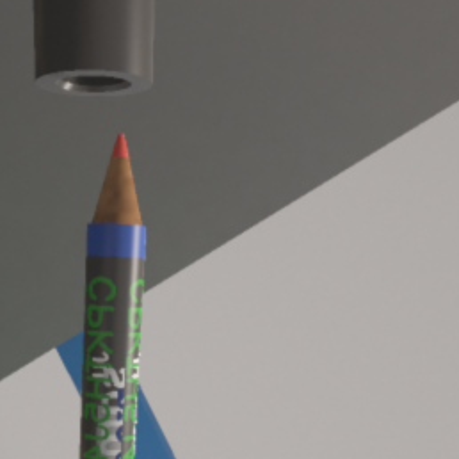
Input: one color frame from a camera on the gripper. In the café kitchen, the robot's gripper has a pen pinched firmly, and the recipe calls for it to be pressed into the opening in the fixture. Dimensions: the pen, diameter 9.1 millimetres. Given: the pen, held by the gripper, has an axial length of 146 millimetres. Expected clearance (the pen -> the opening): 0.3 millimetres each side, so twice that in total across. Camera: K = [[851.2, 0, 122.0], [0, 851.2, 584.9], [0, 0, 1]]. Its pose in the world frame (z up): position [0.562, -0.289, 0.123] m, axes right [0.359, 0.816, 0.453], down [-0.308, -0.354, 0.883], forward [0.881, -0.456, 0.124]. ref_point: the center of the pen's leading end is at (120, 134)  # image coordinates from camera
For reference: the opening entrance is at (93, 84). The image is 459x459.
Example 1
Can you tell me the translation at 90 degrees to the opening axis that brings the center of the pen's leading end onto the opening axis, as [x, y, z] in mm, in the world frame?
[-1.1, -3.3, -1.9]
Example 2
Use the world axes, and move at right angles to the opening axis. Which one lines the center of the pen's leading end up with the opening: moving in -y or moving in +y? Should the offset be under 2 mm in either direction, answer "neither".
-y
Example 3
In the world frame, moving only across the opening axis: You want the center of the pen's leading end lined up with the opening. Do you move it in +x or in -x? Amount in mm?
-x, 1.1 mm
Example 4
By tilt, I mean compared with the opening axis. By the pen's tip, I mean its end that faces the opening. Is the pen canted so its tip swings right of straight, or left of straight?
Right
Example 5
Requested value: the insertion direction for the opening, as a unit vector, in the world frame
[0.00, 0.49, -0.87]
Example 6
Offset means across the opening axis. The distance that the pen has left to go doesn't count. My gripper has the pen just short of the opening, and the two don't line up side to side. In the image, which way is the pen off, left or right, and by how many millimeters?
Right, 3.9 mm
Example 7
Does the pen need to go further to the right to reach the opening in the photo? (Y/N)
N
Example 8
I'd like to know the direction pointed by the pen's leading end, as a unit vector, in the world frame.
[0.02, 0.52, -0.85]
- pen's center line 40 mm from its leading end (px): (108, 408)
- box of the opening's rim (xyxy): [60, 76, 126, 91]
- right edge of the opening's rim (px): (126, 84)
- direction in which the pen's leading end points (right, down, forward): [0.05, -0.94, -0.33]
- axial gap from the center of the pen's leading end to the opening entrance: 6.6 mm
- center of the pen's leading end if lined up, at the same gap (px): (94, 134)
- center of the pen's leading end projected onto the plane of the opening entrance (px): (120, 83)
